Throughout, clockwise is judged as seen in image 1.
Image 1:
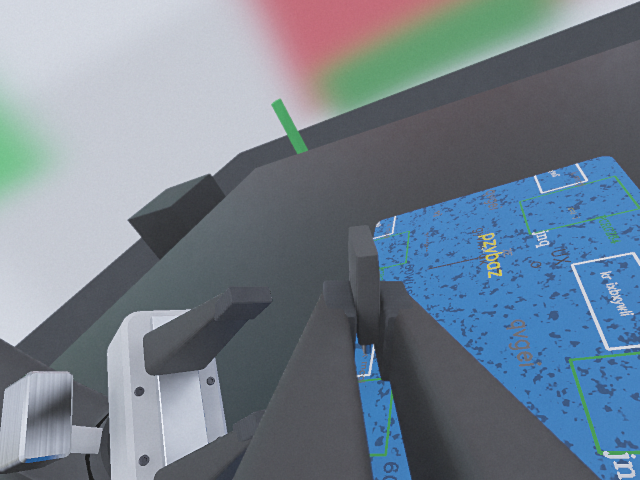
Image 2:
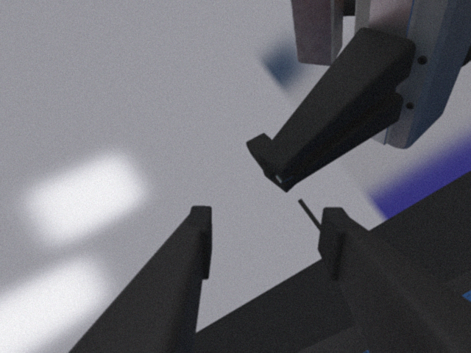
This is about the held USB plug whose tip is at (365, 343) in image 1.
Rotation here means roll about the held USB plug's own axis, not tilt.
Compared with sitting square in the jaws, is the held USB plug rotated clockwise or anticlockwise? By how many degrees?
Anticlockwise, 4°
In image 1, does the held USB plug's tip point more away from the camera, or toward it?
Away
